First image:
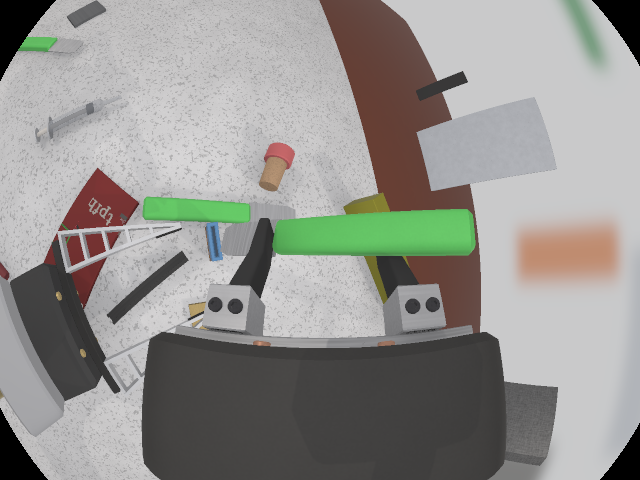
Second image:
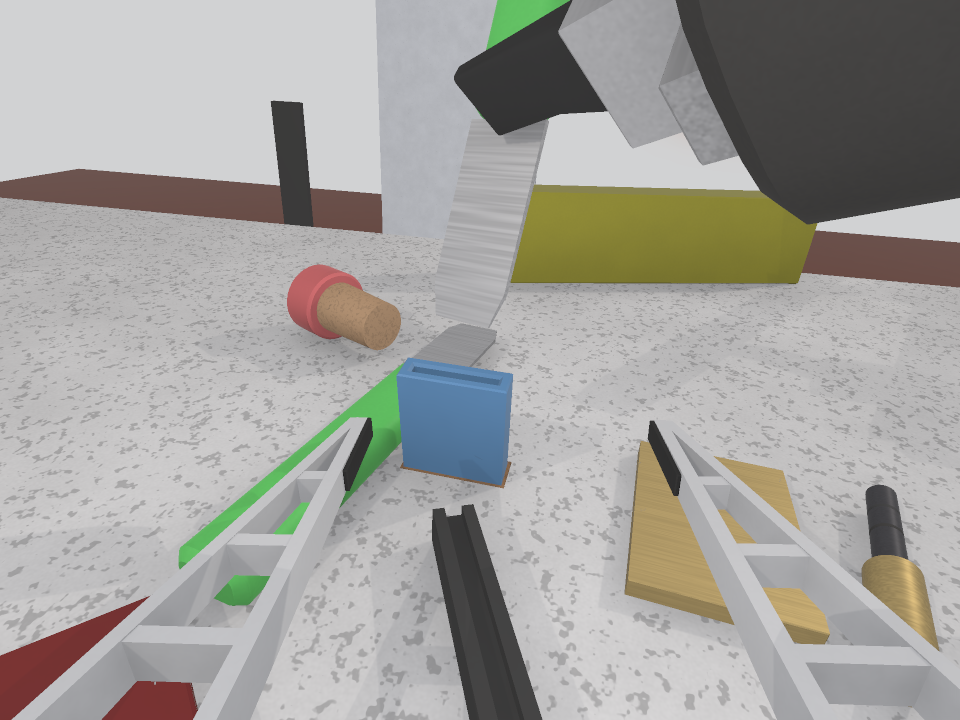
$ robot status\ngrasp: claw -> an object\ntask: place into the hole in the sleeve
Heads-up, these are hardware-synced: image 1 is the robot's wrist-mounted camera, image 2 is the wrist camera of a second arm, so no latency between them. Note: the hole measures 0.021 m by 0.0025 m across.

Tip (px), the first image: [223, 239]
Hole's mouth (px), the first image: [214, 241]
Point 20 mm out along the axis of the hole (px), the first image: [216, 239]
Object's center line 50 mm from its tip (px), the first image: [284, 237]
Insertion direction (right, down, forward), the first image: [-0.52, 0.04, 0.85]
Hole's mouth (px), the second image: [455, 373]
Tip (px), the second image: [461, 321]
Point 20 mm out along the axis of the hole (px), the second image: [454, 297]
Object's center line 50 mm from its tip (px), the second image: [513, 102]
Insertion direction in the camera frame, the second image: [-0.02, 0.83, 0.56]
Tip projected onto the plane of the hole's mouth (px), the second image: [461, 362]
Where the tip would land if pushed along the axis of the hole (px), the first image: [221, 240]

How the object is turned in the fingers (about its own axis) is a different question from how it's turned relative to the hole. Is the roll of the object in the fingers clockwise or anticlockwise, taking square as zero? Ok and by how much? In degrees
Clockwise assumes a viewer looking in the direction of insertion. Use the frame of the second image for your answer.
Clockwise, 15°

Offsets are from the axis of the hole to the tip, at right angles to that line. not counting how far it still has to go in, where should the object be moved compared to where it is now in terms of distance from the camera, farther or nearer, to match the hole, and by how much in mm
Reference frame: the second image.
nearer, 4 mm

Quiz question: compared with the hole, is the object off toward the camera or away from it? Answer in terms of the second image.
Away from it

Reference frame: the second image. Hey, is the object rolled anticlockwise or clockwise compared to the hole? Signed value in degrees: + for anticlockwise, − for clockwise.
-25

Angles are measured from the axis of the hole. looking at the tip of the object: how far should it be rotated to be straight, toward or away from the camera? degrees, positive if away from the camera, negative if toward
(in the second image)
+29°

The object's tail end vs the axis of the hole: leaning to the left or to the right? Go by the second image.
Right

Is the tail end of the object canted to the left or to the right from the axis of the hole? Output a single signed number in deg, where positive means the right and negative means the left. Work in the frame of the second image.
13

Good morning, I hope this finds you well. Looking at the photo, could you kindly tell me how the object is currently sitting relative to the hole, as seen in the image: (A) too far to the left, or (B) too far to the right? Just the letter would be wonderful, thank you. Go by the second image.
B
